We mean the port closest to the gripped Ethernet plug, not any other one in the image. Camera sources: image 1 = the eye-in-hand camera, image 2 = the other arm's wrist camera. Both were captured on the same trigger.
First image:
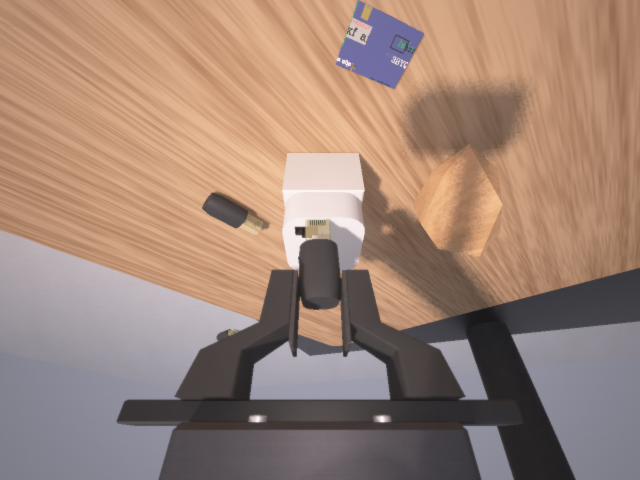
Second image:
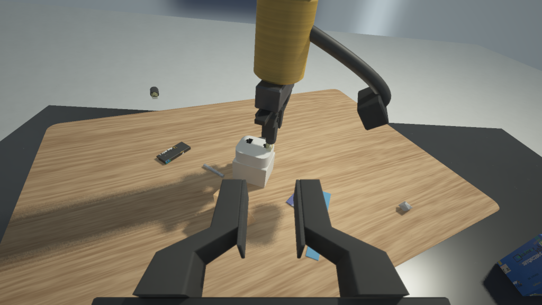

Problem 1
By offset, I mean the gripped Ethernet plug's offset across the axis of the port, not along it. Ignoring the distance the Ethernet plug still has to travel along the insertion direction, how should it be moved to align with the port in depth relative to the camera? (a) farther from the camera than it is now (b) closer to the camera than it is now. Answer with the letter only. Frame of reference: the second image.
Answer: a
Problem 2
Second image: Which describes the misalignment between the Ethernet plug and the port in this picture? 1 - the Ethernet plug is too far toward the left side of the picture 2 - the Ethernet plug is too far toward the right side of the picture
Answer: 2
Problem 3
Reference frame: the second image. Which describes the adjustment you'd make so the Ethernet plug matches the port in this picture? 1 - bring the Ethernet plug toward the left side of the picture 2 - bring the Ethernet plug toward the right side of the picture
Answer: 1
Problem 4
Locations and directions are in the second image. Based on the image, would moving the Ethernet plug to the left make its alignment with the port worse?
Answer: No
